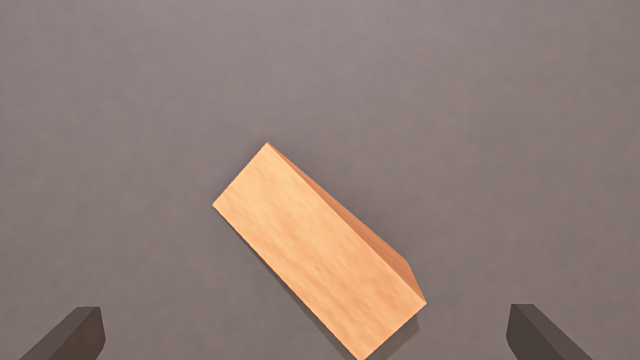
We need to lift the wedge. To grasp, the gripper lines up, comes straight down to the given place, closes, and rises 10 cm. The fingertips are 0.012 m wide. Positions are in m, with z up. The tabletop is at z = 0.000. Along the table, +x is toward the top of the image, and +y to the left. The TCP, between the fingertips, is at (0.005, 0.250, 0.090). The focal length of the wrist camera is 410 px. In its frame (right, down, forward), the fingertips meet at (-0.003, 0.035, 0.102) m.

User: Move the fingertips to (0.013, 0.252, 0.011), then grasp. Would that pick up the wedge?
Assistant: No.
